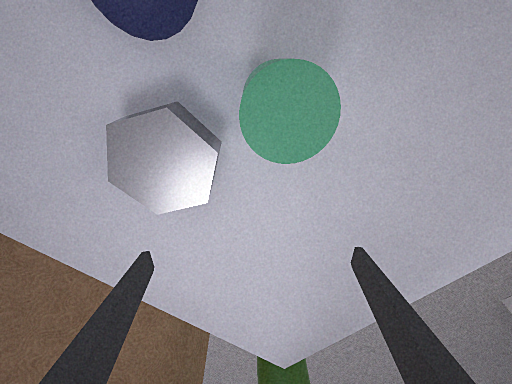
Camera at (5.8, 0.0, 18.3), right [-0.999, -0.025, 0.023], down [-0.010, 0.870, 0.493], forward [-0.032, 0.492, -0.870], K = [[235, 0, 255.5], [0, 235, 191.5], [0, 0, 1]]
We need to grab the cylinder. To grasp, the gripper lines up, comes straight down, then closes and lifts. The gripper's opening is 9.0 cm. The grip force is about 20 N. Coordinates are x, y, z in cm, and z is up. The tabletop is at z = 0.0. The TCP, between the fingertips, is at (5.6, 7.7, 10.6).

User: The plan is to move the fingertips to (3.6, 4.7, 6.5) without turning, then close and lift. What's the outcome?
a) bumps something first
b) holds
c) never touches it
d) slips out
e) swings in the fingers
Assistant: c

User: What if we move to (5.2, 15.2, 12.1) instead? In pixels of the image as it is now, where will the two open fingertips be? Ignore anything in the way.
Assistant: (175, 379) and (339, 374)

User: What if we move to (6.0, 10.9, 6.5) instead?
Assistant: (176, 247) and (312, 244)

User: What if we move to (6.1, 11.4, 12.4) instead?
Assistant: (140, 347) and (338, 342)

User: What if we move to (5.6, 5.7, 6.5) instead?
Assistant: (171, 177) and (333, 174)

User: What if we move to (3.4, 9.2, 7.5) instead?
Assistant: (211, 239) and (362, 236)

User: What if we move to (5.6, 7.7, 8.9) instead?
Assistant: (164, 234) and (340, 231)

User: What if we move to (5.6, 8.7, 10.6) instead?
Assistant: (155, 273) and (348, 269)
